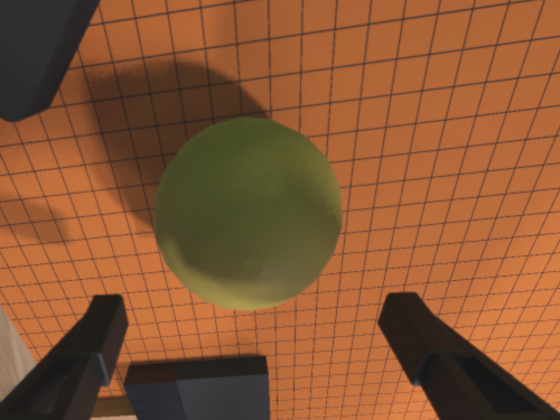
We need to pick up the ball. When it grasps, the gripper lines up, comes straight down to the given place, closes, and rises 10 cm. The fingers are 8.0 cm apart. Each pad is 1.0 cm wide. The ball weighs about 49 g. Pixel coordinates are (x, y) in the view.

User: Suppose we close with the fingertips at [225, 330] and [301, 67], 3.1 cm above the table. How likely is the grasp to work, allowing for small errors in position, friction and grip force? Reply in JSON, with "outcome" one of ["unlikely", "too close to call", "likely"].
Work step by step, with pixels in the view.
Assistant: Way in: clear.
The fingers overlap it by 2.3 cm from their tips.
Width at the pads: 5.2 cm
Once gripped, the pads press on it about 10° from head-on.
Weight: about 49 g
Center of mass: [245, 219], 0.2 cm horizontally from the middle of where it's gripped
The pads can hold that.
Answer: {"outcome": "likely"}
